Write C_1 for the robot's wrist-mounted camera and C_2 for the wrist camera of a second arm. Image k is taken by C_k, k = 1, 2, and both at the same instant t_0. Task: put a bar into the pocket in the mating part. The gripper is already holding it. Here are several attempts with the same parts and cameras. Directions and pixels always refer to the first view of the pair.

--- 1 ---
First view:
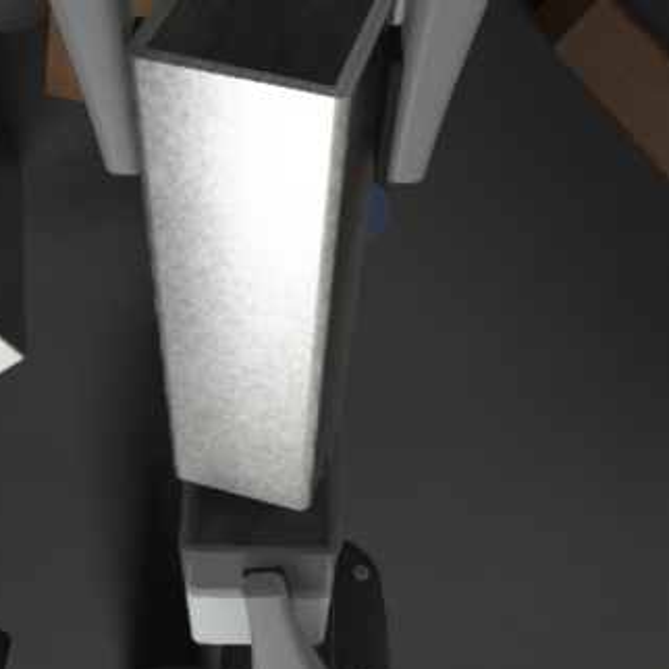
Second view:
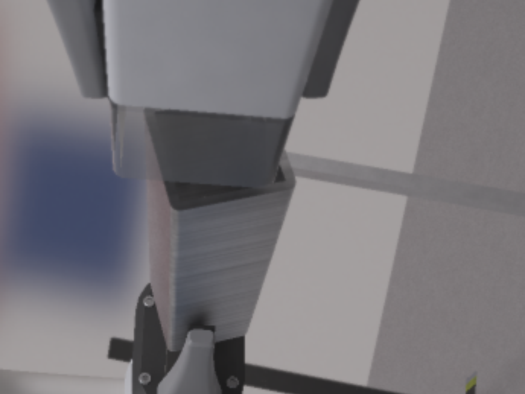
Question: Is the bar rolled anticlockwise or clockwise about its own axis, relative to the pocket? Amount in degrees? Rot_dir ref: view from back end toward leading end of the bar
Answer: 16° clockwise
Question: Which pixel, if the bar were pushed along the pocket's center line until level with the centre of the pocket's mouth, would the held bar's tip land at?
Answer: (259, 462)
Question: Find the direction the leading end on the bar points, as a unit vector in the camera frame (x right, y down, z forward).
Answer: [-0.03, 0.55, 0.84]

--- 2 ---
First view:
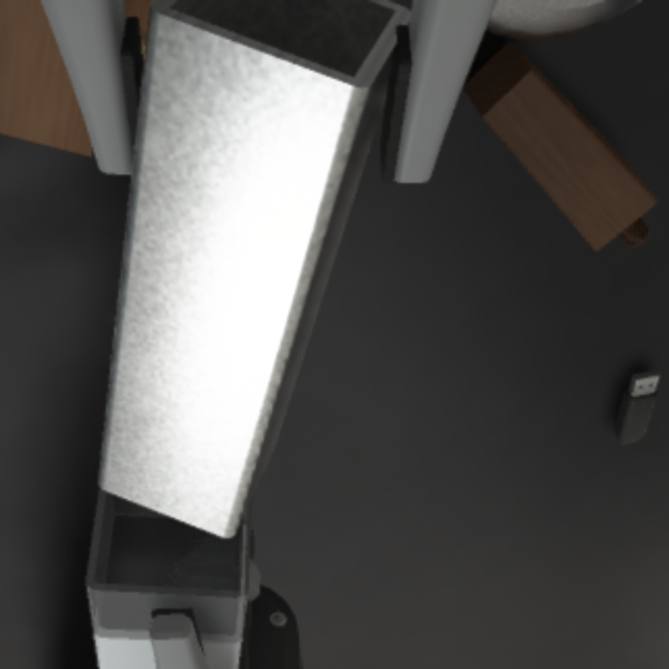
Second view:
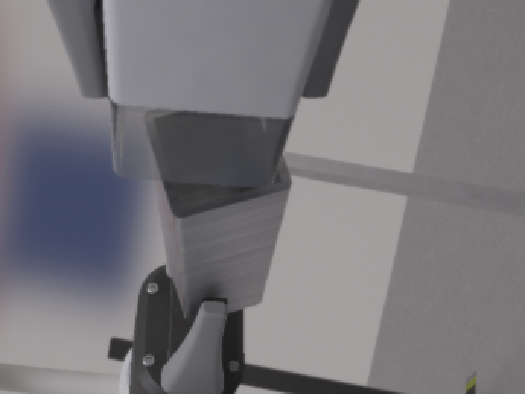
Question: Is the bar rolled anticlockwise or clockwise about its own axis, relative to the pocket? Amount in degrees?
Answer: 18° clockwise
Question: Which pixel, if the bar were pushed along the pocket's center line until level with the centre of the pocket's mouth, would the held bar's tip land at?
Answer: (188, 503)
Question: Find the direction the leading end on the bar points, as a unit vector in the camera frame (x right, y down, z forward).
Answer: [-0.22, 0.63, 0.75]

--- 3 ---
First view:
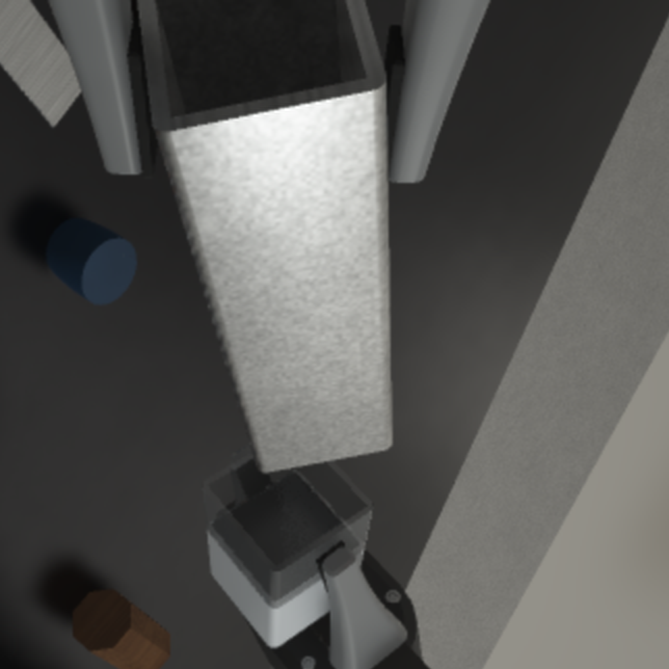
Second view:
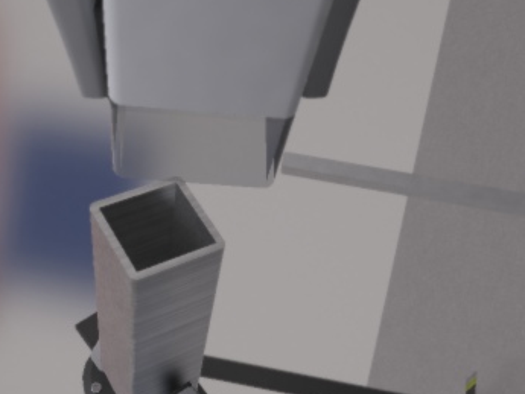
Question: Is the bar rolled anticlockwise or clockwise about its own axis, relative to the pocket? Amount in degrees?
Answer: 29° clockwise
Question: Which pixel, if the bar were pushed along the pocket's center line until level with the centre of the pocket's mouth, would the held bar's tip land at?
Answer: (305, 513)
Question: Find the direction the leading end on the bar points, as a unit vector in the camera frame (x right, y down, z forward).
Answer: [0.11, 0.43, 0.90]

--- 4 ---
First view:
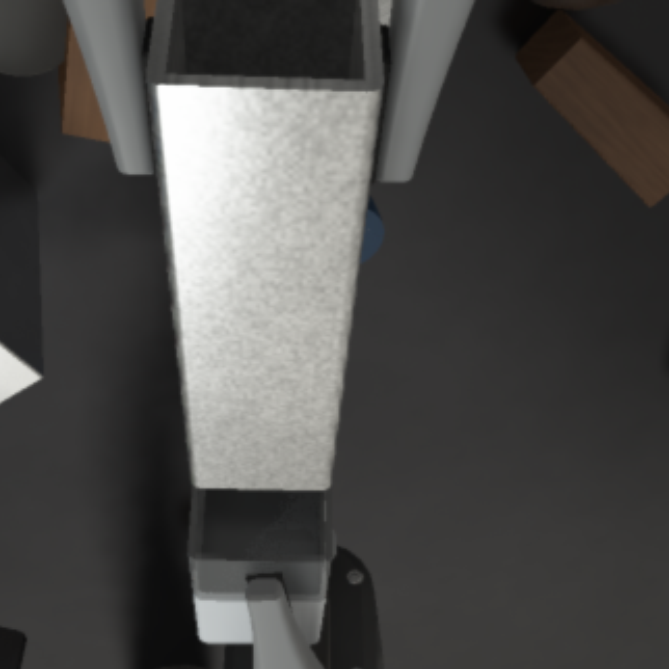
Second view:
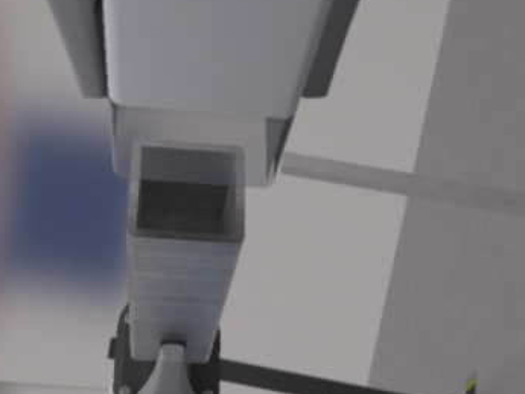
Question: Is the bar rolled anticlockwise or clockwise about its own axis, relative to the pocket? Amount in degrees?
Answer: 0°
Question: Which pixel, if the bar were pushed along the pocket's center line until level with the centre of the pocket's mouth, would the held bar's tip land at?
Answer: (261, 499)
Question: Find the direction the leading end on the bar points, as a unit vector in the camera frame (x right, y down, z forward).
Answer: [-0.03, 0.52, 0.85]

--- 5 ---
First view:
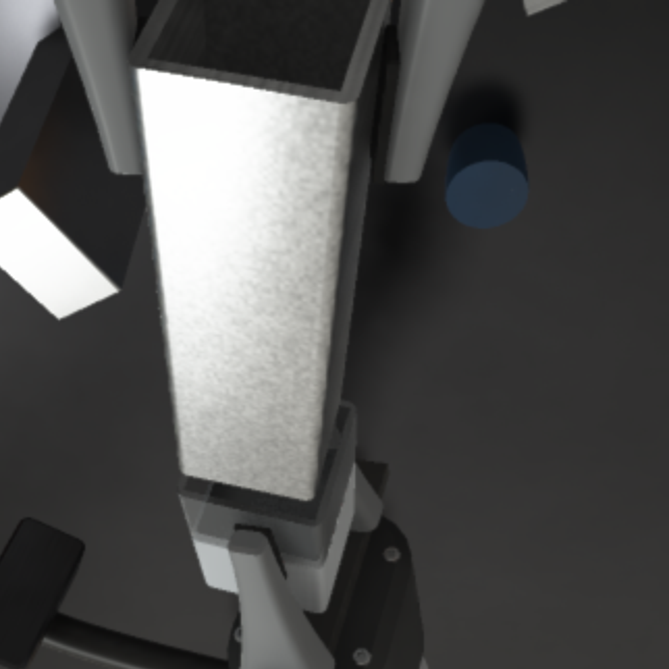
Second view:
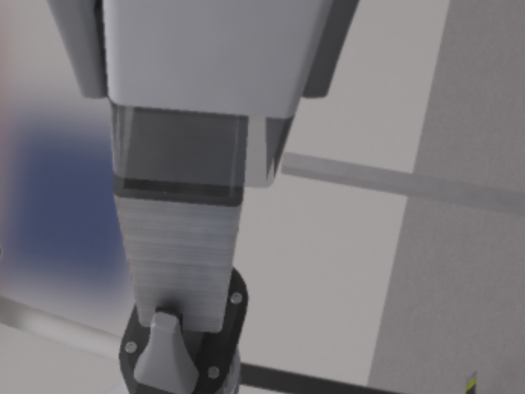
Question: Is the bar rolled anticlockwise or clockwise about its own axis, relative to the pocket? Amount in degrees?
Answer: 3° anticlockwise
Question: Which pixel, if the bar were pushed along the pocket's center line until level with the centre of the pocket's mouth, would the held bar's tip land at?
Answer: (265, 456)
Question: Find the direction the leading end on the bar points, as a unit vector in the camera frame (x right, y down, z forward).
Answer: [-0.03, 0.52, 0.85]

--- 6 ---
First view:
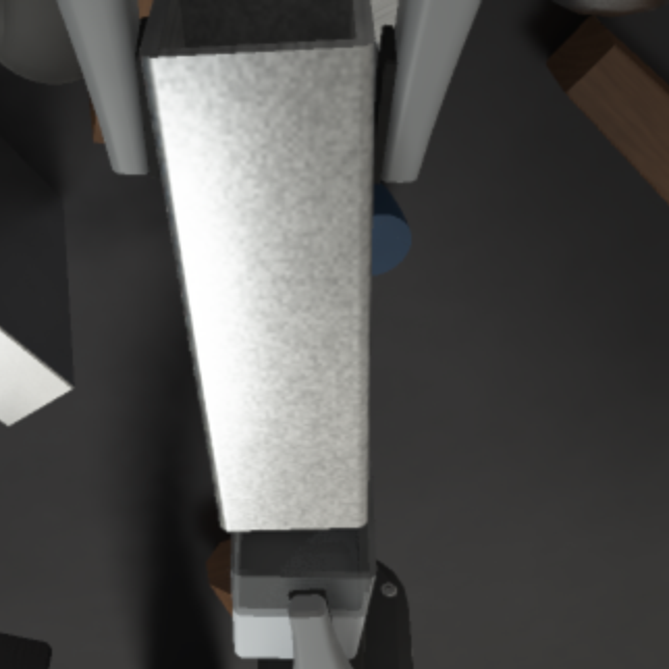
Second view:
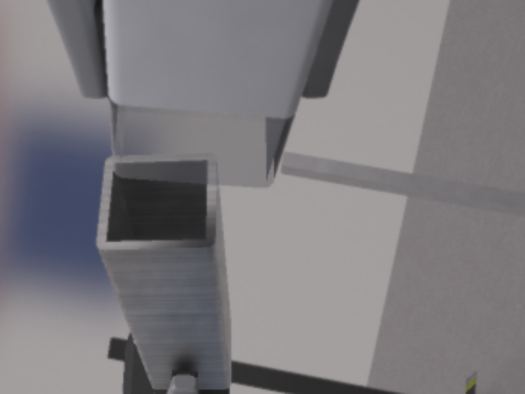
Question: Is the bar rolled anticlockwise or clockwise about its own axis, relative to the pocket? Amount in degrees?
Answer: 0°
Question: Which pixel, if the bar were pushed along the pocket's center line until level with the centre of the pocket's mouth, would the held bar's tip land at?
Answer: (289, 540)
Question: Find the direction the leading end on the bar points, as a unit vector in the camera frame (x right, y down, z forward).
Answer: [0.06, 0.66, 0.75]
